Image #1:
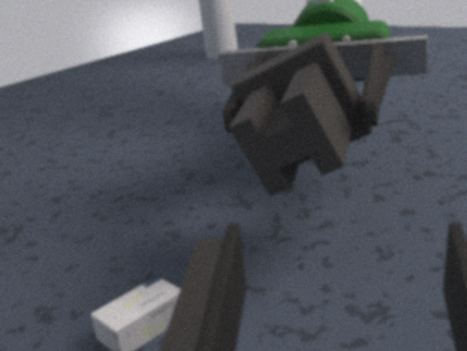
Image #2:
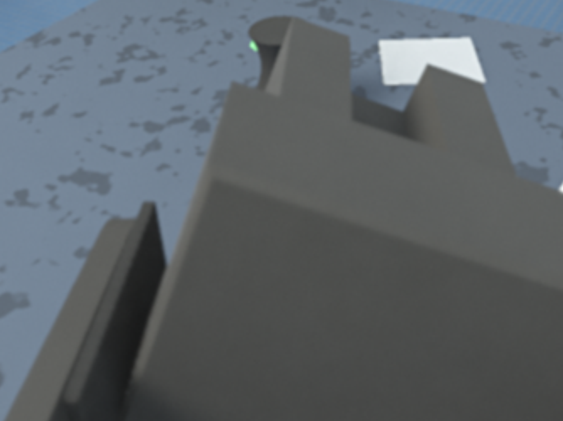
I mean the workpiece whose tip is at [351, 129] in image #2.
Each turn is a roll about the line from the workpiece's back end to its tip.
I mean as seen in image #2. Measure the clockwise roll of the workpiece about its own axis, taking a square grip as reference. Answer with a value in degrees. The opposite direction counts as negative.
22
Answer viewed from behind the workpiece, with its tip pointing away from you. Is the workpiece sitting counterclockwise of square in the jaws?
No
